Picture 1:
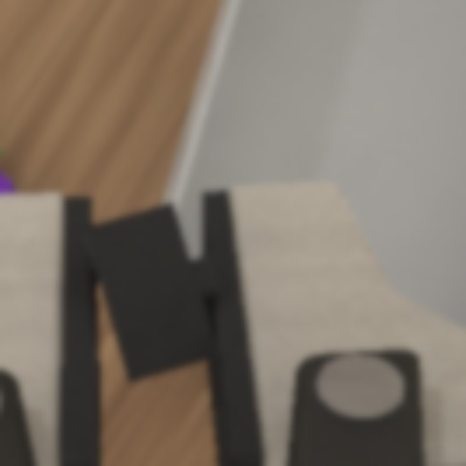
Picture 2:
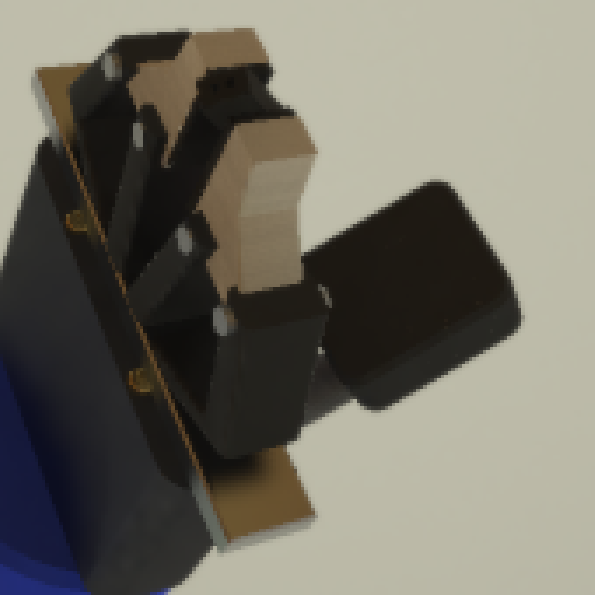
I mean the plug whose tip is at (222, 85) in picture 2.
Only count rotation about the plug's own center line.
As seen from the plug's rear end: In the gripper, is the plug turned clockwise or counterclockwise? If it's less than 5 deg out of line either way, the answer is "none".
counterclockwise
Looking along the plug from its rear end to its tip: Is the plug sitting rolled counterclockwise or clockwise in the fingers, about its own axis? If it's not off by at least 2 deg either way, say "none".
counterclockwise
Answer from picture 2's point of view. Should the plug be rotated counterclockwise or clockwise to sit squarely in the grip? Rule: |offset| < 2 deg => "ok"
counterclockwise
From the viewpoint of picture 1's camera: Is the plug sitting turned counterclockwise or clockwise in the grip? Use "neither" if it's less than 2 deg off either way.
counterclockwise
